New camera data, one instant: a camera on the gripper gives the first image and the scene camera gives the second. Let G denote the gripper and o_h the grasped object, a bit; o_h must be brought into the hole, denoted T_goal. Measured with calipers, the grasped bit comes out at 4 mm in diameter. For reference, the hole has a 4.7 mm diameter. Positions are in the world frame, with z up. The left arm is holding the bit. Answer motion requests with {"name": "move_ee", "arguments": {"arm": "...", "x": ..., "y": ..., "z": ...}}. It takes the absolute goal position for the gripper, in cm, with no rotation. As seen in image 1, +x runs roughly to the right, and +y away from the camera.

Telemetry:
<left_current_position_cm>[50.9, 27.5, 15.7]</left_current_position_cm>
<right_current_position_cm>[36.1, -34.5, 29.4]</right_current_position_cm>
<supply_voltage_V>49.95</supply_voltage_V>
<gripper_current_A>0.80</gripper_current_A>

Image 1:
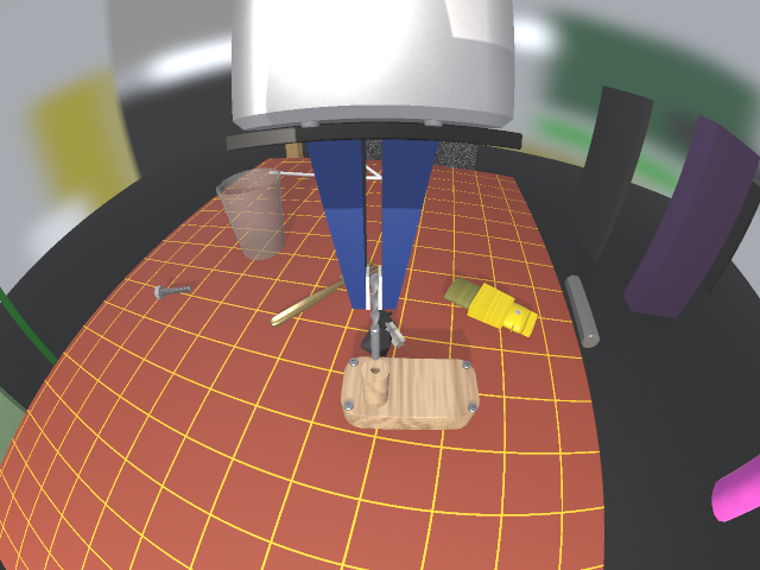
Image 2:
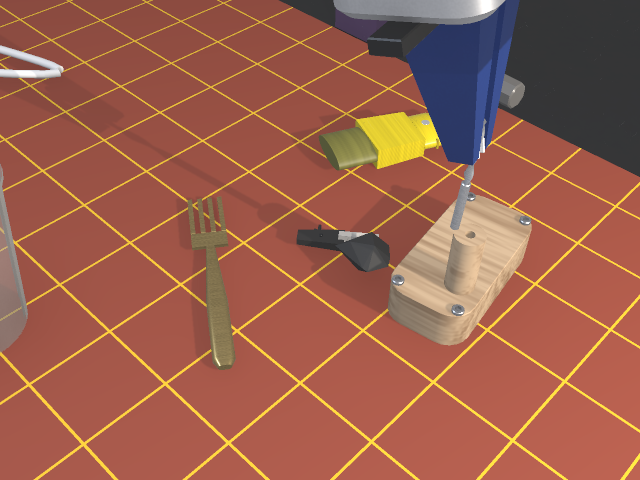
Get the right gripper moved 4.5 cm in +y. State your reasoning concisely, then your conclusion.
Now at [36.1, -34.5, 29.4]
Move by [0.0, 4.5, 0.0]
x: 36.1 + 0.0 = 36.1
y: -34.5 + 4.5 = -30.0
z: 29.4 + 0.0 = 29.4
So: {"name": "move_ee", "arguments": {"arm": "right", "x": 36.1, "y": -30.0, "z": 29.4}}
